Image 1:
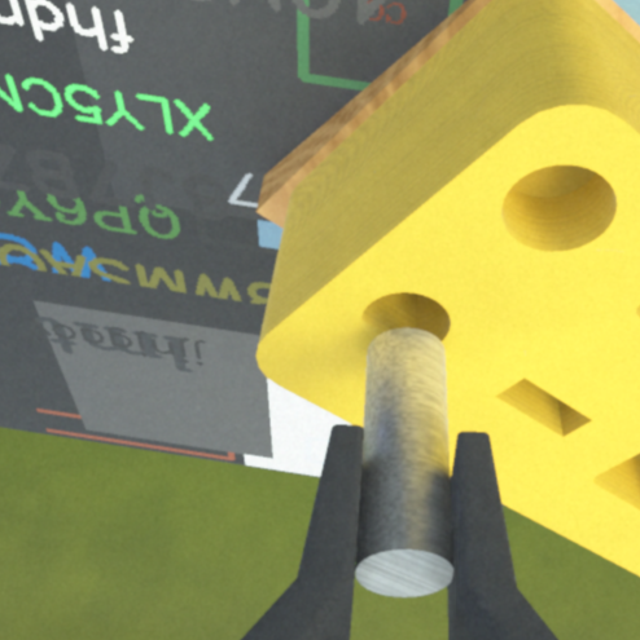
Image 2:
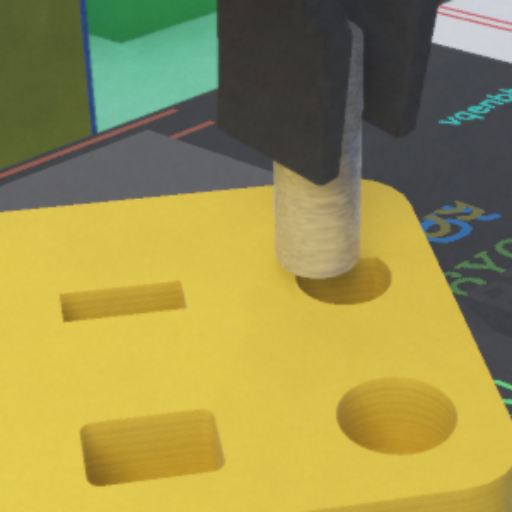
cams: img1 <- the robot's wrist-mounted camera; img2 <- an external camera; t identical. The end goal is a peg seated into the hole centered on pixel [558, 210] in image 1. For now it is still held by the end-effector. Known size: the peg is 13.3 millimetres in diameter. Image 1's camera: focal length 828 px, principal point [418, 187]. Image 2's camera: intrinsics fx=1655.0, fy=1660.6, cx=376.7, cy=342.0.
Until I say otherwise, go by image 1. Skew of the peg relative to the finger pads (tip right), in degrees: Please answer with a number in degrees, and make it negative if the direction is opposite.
-1

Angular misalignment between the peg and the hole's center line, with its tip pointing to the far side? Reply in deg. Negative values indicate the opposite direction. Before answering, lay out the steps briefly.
If it were straight, the peg would be seen about 50° from end-on
It's seen about 50° from end-on
Its tail end leans 50 - 50 = 0°
So: 0

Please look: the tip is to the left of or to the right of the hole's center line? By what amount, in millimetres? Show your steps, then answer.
Tip at [406, 354], hole at [558, 210]
Gap along the axis ≈ 2.4 mm
Pushed straight in, it lands at [406, 343]
Its miss has a component of 158.6 px left
Scale that way ≈ 6.23 px/mm
Offset = 158.6 / 6.23 = 25.5 mm
So: 25.5 mm left

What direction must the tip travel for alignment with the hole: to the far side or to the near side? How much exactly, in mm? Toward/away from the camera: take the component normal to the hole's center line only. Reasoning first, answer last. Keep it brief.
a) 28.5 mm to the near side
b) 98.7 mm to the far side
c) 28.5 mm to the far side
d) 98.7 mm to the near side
Image 1: tip at [406, 354], hole at [558, 210]
Image 2: tip at [317, 253], hole at [396, 414]
Let g be the gap along the axis, d the offset away from image 1's camera, and s the offset to the right in image 1
s ≈ -25.4 mm
In image 1 it looks 19.8 mm out along the axis: 0.66 g + 0.74 d + 0.12 s = 19.8
In image 2 it looks -13.7 mm across the axis (right is positive): -0.89 d - 0.46 s = -13.7
Solving: g = 2.6 mm, d = 28.5 mm
So: a

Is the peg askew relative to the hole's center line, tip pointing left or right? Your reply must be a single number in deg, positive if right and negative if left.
-1

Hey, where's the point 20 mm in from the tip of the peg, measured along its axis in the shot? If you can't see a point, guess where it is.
[405, 457]

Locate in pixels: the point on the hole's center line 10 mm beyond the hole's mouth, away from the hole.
[567, 256]

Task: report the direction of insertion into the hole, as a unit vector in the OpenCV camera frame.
[0.02, -0.63, 0.78]

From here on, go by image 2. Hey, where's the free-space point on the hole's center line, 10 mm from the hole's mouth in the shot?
[399, 358]

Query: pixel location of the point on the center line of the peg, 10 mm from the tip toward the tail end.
[317, 199]

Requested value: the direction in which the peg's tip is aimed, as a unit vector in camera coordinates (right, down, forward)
[-0.02, 0.79, 0.62]

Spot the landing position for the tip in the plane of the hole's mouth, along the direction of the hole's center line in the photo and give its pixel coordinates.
[317, 266]
